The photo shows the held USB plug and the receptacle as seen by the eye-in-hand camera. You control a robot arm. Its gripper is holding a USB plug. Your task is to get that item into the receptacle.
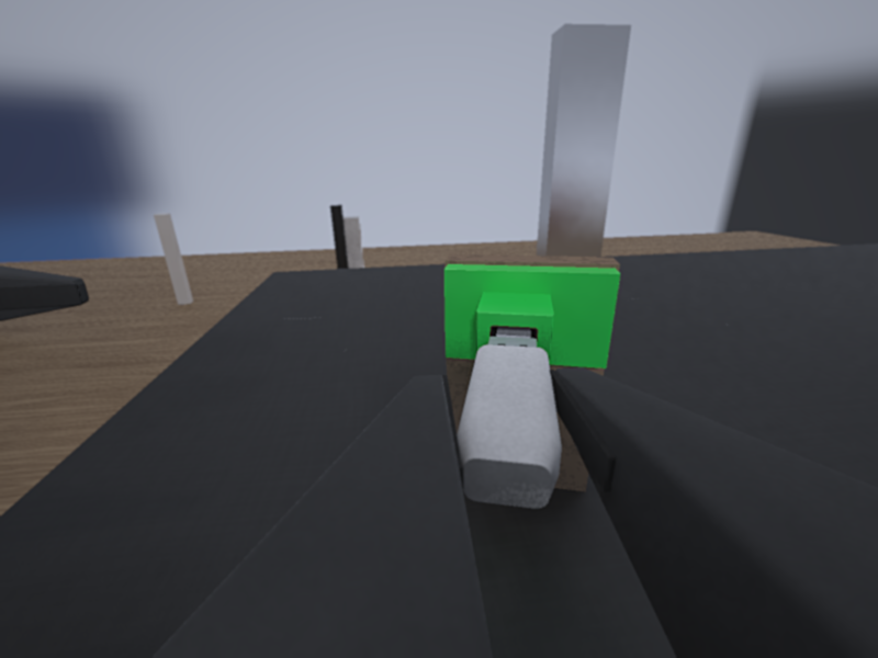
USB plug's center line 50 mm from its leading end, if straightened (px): (502, 484)
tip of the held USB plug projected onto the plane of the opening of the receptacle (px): (513, 329)
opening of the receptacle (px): (513, 336)
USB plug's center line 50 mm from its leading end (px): (506, 478)
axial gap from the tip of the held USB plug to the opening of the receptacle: 10.9 mm

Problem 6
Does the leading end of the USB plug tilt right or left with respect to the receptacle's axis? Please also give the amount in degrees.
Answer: left, 1 degree
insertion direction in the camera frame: [0.20, -0.37, 0.91]
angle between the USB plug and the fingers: 14 degrees
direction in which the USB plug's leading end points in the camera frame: [0.19, -0.35, 0.92]
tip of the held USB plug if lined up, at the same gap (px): (512, 352)
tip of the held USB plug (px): (512, 345)
